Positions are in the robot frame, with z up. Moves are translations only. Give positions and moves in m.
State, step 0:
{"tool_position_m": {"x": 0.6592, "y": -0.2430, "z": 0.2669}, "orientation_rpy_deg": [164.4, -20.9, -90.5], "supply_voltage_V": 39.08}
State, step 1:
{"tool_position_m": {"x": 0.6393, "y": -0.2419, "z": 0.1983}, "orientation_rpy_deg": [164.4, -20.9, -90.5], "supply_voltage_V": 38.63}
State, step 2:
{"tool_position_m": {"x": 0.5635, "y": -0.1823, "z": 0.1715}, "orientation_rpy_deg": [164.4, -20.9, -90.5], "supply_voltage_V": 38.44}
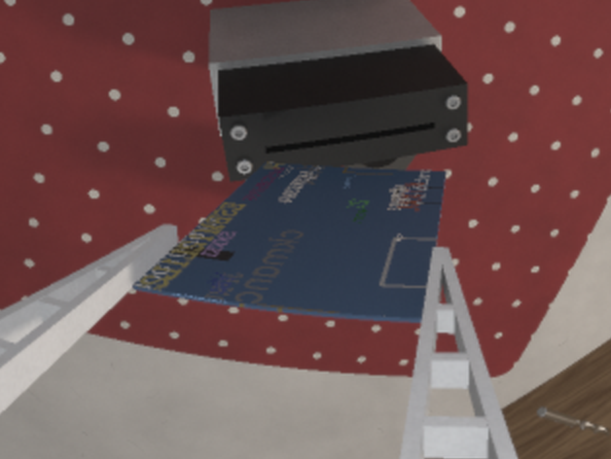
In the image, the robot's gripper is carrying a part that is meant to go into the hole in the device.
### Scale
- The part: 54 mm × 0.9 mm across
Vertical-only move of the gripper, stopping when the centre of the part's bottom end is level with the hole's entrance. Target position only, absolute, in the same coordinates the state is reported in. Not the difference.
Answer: {"x": 0.5635, "y": -0.1823, "z": 0.1530}
